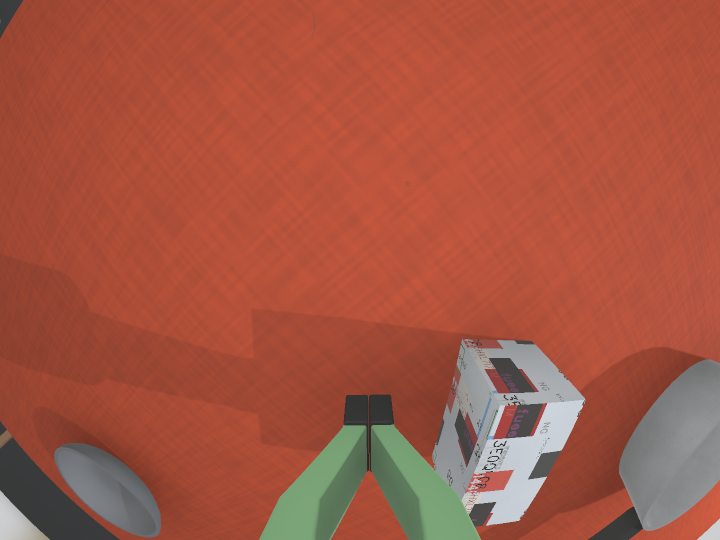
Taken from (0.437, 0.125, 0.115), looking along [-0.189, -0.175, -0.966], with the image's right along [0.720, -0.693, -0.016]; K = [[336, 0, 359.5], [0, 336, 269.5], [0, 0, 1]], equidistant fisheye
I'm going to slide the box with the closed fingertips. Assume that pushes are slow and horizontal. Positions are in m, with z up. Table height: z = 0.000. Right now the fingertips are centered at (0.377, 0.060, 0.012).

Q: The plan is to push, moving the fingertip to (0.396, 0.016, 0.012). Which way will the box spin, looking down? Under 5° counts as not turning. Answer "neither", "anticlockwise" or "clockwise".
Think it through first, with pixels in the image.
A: The push goes from (368, 420) to (470, 447).
In the image, it goes mostly right.
The center of mass is at (495, 436). Projected to the push's height, it's at (488, 421).
The push's line passes below the center of mass.
Pushing right, below the center of mass, turns it counterclockwise.
Answer: anticlockwise

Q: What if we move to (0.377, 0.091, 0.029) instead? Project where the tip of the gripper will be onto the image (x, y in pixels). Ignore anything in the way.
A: (302, 399)

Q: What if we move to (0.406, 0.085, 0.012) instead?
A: (382, 335)
